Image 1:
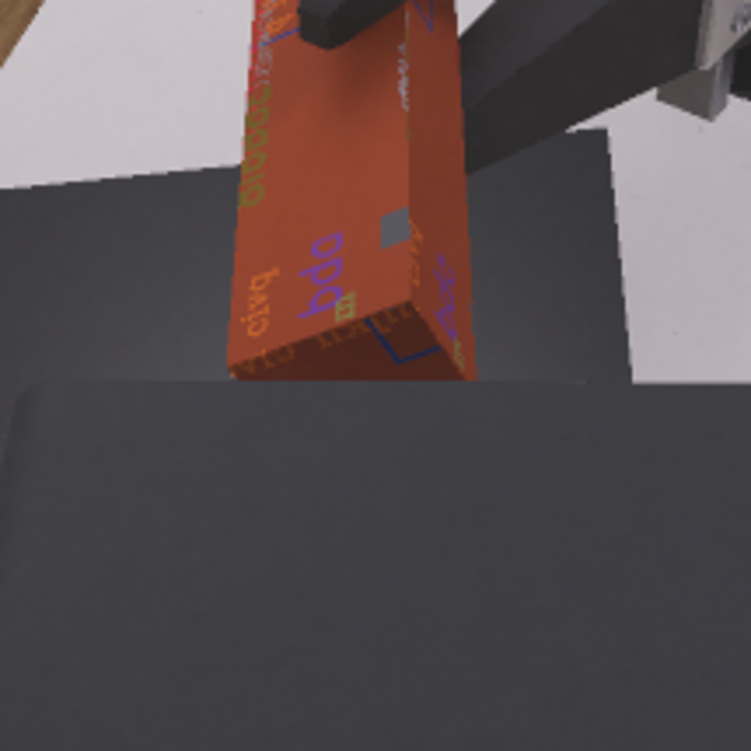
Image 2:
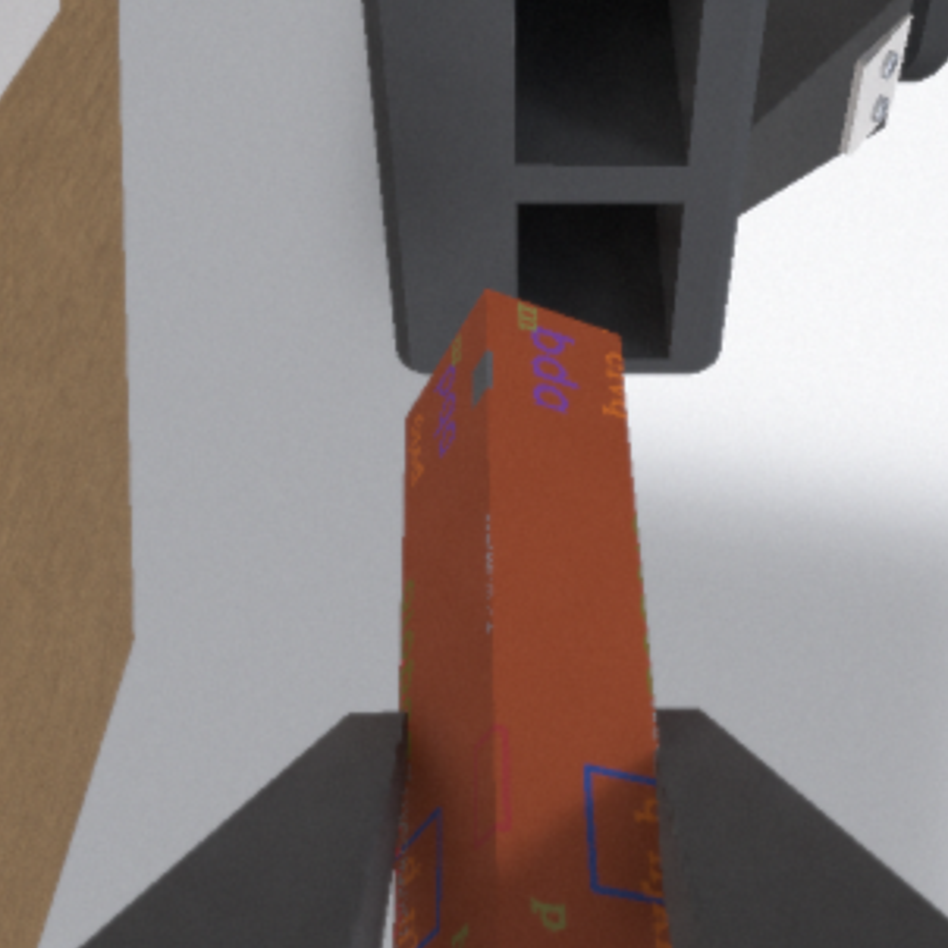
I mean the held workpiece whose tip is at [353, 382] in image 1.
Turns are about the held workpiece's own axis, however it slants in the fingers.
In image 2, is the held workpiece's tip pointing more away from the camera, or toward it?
Away
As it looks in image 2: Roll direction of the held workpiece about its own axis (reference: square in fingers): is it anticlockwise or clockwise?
Clockwise
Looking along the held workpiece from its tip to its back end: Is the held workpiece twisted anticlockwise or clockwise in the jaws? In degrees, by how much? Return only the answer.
26° anticlockwise
